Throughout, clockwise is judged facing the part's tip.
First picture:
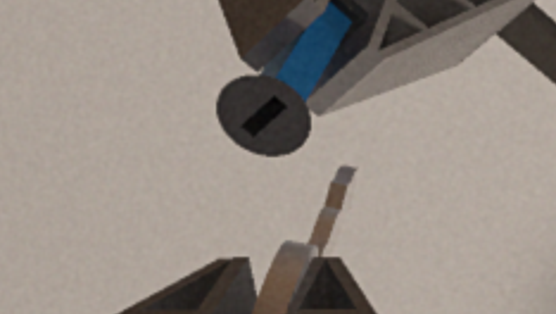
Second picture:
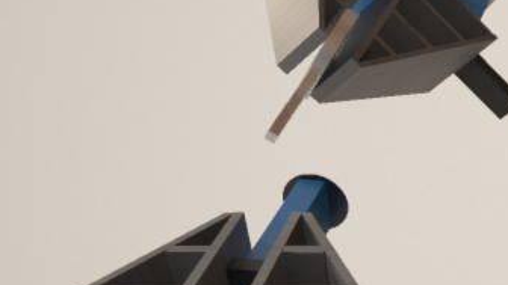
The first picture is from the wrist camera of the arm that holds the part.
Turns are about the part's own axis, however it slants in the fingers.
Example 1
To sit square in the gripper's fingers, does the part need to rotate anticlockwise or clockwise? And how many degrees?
Clockwise, 15°
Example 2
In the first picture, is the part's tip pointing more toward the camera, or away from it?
Away
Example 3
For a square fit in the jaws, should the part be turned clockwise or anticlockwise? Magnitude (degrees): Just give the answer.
Clockwise, 15°
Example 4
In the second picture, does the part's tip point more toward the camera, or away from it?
Toward
